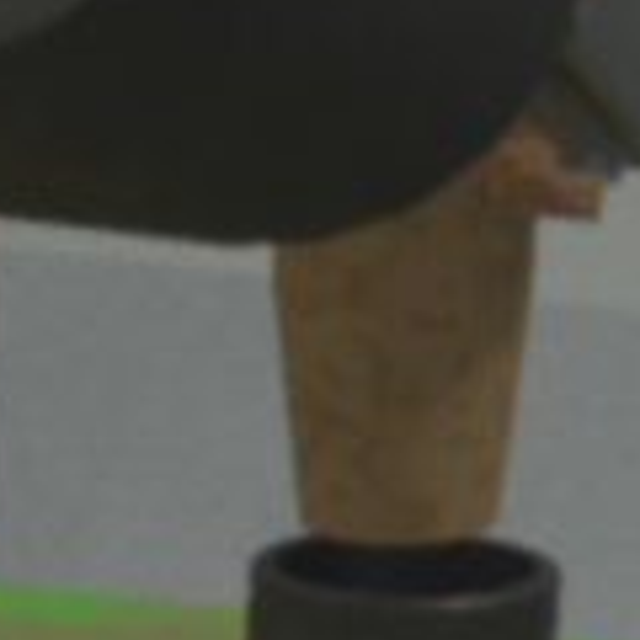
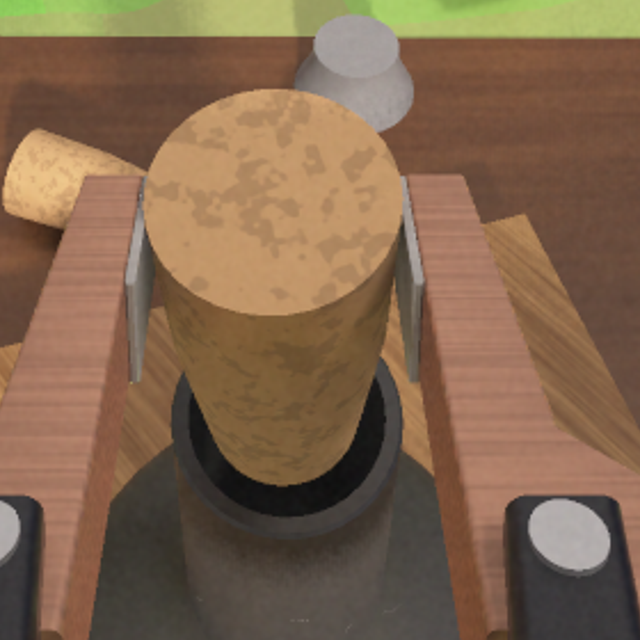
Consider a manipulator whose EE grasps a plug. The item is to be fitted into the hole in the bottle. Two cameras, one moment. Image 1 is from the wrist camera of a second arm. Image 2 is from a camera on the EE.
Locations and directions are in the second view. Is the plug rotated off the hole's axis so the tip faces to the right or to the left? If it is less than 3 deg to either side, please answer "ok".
ok
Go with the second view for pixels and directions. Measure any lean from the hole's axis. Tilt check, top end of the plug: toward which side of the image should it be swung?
Right
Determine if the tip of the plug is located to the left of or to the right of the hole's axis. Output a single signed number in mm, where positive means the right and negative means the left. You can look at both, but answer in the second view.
-0.4
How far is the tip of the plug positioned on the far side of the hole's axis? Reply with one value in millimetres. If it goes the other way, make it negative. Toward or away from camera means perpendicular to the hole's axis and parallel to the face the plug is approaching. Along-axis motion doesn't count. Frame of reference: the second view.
-1.3
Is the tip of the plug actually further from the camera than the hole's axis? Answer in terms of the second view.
No
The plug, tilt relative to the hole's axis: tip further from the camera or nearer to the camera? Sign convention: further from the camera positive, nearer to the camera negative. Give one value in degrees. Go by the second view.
2
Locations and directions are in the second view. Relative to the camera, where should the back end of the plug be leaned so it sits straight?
Away from the camera
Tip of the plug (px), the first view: (399, 518)
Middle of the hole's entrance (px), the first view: (407, 563)
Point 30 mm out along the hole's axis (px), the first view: (431, 208)
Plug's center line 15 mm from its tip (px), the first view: (403, 340)
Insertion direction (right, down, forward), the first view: [-0.09, 0.99, 0.10]
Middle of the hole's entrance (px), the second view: (286, 411)
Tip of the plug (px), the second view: (283, 405)
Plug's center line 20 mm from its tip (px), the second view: (278, 308)
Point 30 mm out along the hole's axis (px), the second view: (289, 252)
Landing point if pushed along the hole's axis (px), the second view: (283, 423)
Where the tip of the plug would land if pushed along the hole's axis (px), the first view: (396, 565)
